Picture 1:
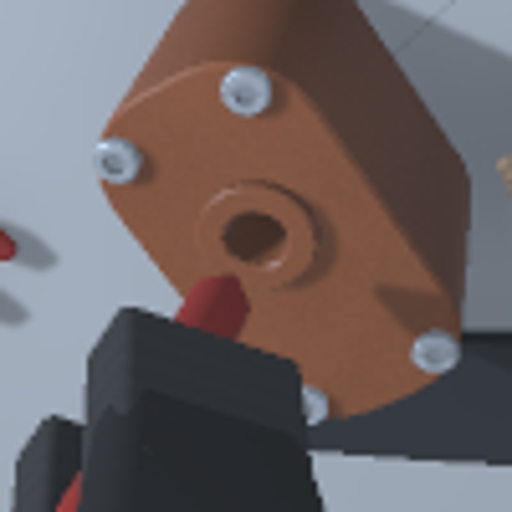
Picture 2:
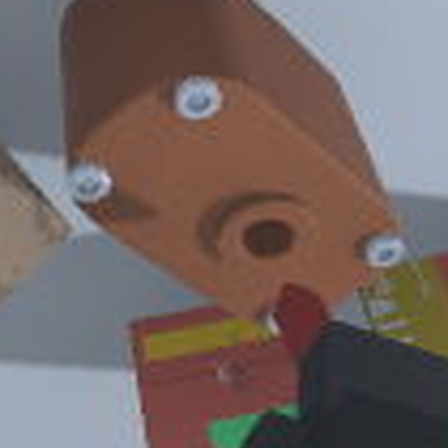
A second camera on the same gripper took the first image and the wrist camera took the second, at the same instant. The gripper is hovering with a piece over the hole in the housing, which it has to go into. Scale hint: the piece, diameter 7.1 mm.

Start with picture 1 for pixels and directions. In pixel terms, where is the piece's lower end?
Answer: [231, 282]

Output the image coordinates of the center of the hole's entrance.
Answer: [256, 240]

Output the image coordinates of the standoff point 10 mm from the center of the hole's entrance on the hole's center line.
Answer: [239, 287]

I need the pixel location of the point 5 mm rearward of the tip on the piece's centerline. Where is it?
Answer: [217, 307]

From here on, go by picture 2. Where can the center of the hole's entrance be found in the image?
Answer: [267, 240]

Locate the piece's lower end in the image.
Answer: [289, 288]

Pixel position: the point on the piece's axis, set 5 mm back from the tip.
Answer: [300, 314]

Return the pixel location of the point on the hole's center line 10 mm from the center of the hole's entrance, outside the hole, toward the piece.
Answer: [281, 290]

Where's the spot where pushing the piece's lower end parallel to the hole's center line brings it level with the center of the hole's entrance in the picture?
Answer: [274, 240]

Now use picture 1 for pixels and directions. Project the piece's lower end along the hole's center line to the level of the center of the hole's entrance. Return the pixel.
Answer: [247, 237]

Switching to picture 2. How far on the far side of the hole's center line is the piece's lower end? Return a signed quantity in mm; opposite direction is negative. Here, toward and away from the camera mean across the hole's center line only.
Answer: 0.5

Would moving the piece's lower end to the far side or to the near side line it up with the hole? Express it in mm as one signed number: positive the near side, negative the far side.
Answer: 0.5

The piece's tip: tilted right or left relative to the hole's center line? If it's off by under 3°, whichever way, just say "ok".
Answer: left
